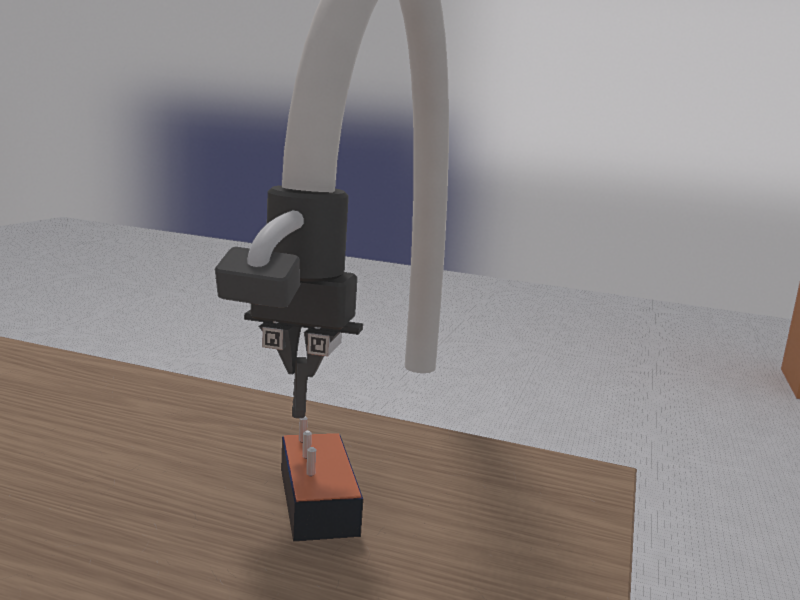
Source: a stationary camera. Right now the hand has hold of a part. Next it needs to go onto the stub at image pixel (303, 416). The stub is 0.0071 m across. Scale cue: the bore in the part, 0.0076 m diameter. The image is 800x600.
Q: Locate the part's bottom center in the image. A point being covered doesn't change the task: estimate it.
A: [298, 415]
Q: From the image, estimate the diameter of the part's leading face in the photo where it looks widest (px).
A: 14 px
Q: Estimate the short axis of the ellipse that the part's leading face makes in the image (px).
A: 6 px
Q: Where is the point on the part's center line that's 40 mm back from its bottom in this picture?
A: [301, 370]
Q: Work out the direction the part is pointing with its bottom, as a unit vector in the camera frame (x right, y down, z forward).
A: [-0.09, 0.96, 0.25]
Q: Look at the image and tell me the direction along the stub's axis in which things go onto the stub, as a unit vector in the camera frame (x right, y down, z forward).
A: [-0.07, 0.97, 0.25]
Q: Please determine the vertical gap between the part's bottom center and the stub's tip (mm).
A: 10 mm
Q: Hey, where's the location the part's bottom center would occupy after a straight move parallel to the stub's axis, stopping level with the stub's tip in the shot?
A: [298, 427]
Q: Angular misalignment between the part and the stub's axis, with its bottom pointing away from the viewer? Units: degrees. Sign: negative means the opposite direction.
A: 0
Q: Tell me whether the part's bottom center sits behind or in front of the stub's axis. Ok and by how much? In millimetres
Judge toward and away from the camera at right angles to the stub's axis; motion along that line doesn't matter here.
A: In front, 22 mm
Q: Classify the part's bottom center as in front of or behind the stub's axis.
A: In front
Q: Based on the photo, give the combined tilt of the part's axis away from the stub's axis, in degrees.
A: 1°
